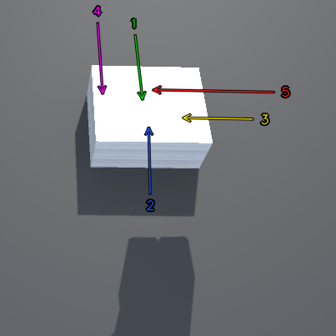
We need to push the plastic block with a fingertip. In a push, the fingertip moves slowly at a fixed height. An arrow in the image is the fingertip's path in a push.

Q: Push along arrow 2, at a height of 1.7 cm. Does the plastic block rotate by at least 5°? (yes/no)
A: no
